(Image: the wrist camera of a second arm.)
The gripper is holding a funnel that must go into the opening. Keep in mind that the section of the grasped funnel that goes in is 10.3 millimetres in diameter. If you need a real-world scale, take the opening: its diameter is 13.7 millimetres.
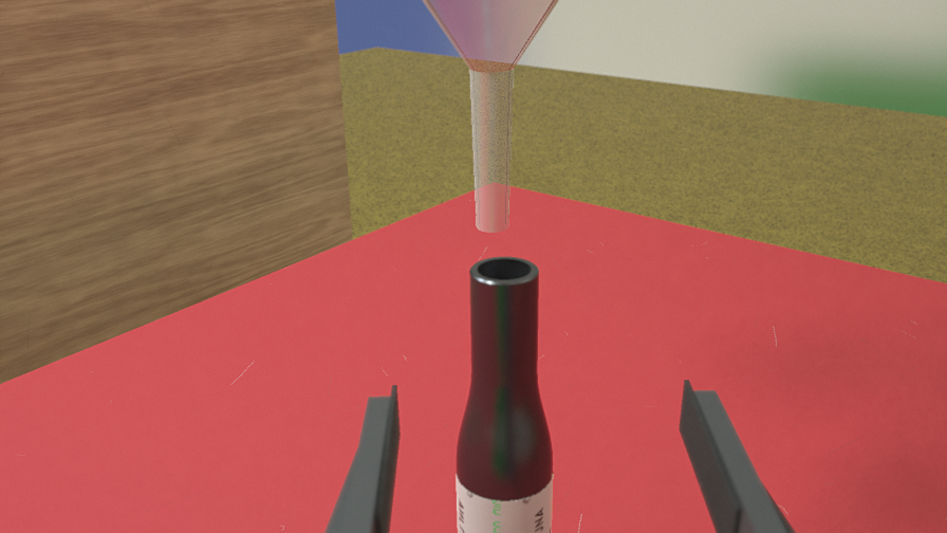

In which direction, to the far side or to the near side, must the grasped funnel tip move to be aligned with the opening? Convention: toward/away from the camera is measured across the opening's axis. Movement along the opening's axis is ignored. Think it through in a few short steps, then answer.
Bottom at [492, 226], opening at [504, 269]
Gap along the axis ≈ 9.2 mm
Pushed straight in, it lands at [492, 260]
Its miss has a component of 9.0 px to the far side
Scale that way ≈ 1.54 px/mm
Offset = 9.0 / 1.54 = 5.8 mm
So: near side
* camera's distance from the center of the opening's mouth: 21.8 cm
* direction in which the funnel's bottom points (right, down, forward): [0.01, 0.92, 0.39]
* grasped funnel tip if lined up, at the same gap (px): [504, 235]
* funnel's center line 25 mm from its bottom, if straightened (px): [492, 129]
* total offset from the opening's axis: 6.5 mm
